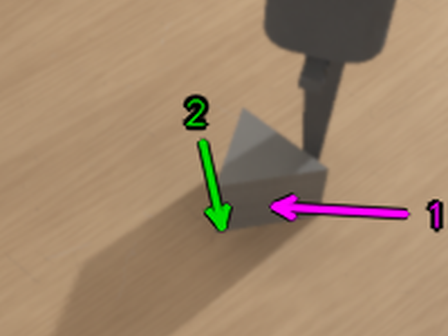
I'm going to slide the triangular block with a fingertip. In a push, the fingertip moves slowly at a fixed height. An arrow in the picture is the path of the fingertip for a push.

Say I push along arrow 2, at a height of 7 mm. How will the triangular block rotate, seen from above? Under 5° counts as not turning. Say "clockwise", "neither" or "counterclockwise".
counterclockwise
